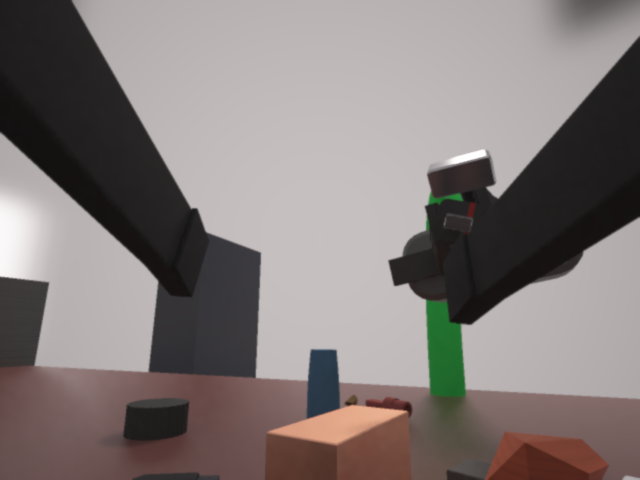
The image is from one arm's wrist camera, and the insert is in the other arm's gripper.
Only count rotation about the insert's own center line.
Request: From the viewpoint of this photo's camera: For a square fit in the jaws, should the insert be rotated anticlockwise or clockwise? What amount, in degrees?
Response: Anticlockwise, 29°
